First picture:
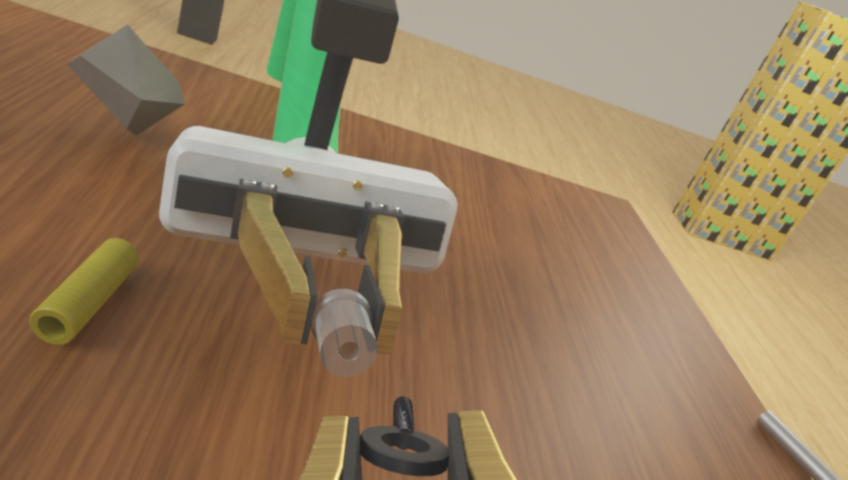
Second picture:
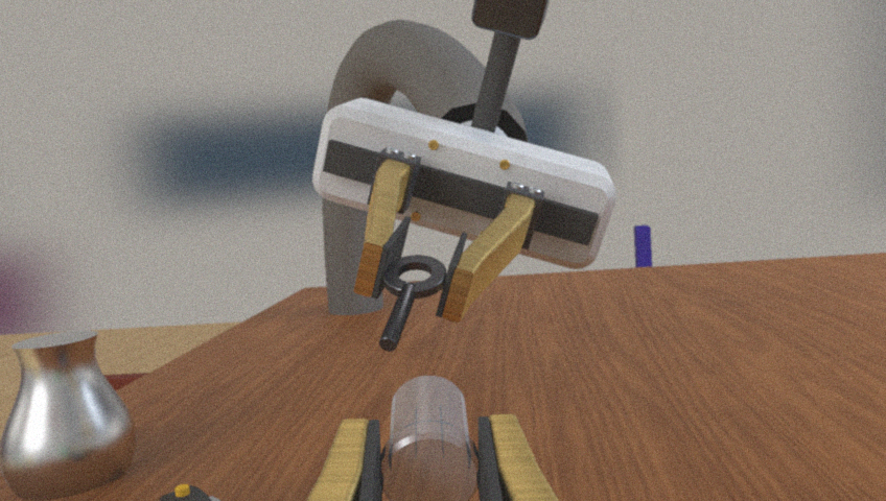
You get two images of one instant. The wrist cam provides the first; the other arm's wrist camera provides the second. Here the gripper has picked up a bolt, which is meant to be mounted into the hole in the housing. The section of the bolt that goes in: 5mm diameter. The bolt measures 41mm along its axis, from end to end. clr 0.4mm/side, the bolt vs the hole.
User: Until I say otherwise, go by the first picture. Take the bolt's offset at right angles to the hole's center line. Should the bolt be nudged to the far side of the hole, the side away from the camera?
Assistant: No
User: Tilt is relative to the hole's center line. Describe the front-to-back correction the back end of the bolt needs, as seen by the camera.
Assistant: Leaning away from the camera
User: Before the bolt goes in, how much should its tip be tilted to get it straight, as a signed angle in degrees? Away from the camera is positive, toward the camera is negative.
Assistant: -18°
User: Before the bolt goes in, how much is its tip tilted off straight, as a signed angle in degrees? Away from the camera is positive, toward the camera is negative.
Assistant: +18°
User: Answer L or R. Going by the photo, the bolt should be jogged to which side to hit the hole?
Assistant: L
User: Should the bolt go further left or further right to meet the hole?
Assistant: left
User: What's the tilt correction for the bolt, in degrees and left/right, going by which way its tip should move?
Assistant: 6° left
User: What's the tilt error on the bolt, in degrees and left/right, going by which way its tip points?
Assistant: 6° right
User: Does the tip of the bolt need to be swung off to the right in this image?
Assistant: No.
